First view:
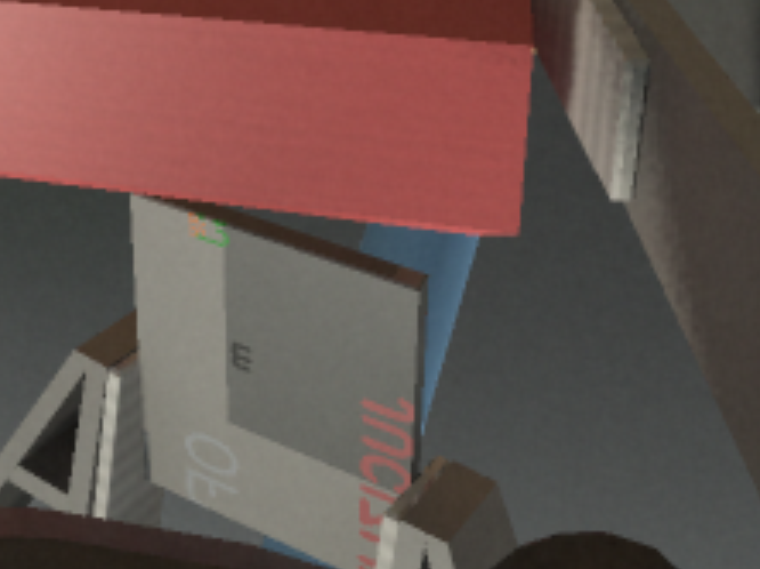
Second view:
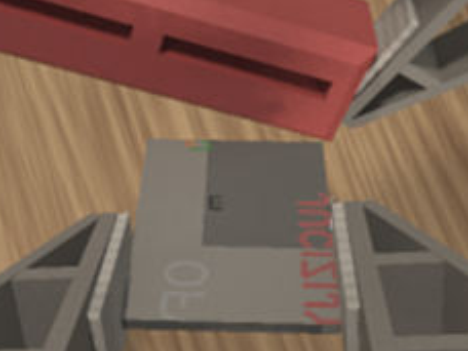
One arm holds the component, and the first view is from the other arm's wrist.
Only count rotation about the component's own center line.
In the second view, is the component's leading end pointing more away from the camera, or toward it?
Away

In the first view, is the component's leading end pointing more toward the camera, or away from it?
Toward

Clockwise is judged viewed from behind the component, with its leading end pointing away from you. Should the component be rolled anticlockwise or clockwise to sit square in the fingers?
Anticlockwise

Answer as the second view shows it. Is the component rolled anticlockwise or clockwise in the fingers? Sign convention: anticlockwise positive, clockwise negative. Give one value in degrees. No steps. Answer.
-5

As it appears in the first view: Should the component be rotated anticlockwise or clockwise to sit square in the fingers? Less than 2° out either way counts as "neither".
Clockwise

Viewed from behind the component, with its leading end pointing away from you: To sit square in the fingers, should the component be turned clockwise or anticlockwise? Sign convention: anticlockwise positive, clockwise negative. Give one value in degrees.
5
